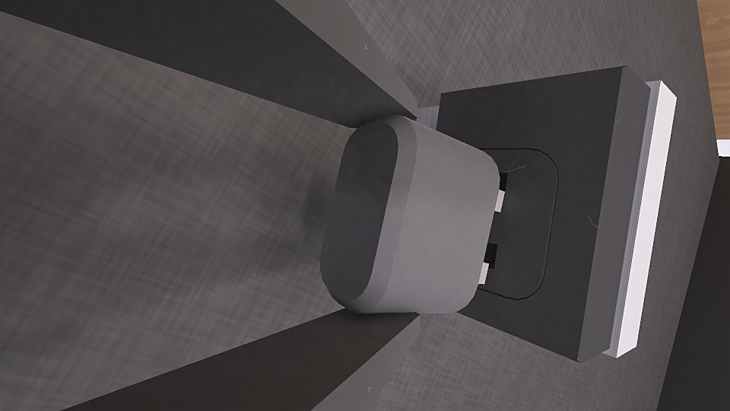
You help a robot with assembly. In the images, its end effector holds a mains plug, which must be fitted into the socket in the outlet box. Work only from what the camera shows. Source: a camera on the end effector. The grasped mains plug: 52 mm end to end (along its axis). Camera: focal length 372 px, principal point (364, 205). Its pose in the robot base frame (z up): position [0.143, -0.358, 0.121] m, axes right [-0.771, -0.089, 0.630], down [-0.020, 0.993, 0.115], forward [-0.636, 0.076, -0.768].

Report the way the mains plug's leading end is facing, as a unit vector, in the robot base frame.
[-0.99, 0.15, 0.04]
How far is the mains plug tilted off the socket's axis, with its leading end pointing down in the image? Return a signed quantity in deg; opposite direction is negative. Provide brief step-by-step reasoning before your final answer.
Leading end at (489, 236)
50 mm back along its center line: (361, 210)
If it were straight, that would be at (363, 233)
The difference has a component of 23.6 px up in the image
At about 4.55 px/mm, that's 23.6 / 4.55 = 5.2 mm
Its rear end leans asin(5.2 / 50) = 6° that way, so its leading end points down in the image
So: 6
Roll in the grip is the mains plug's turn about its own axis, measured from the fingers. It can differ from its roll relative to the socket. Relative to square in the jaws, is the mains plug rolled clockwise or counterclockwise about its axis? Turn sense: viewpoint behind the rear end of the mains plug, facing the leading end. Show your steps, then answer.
Across its leading end, its midline runs from (479, 282) to (500, 191)
Square in the fingers, that would run from (486, 283) to (493, 191)
So it's rolled about 9° clockwise
So: clockwise
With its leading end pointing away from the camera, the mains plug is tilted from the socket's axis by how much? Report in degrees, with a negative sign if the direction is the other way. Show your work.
If it were straight, the mains plug would be seen about 32° from end-on
It's seen about 34° from end-on
Its rear end leans 34 - 32 = 2° away from the camera, so its leading end points towards the camera
So: -2
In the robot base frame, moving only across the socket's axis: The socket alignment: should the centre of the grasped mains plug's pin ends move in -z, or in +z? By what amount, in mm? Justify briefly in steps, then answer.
Move down in the image ≈ -5.2 mm, along [0.05, 0.99, 0.12]
Move away from the camera ≈ 0.2 mm, along [0.01, 0.12, -0.99]
z: -5.2 × 0.12 + 0.2 × -0.99 = -0.8 mm
So: -z, 0.8 mm
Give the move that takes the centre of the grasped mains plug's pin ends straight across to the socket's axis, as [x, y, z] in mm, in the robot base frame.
[-0.2, -5.1, -0.8]
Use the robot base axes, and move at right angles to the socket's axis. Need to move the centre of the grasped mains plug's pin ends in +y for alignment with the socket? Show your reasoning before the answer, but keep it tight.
Move down in the image ≈ -5.2 mm, along [0.05, 0.99, 0.12]
Move away from the camera ≈ 0.2 mm, along [0.01, 0.12, -0.99]
y: -5.2 × 0.99 + 0.2 × 0.12 = -5.1 mm
So: no
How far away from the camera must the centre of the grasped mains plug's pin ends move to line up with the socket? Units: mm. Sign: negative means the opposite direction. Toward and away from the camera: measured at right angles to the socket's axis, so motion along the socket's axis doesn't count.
0.2
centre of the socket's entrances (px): (493, 219)
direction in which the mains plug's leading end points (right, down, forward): [0.78, 0.17, 0.61]
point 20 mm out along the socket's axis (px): (453, 216)
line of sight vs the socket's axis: 31°
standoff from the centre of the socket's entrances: 1.7 mm
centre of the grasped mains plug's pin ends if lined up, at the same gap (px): (489, 219)
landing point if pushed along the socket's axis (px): (493, 236)
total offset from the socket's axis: 5.2 mm
